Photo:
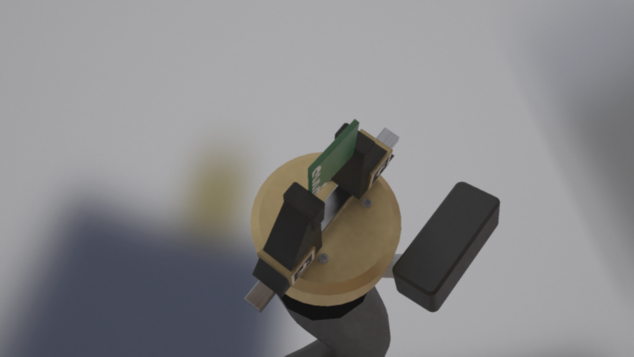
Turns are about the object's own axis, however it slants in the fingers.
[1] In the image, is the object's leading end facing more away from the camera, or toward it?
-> toward
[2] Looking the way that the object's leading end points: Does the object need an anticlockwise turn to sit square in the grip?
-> no
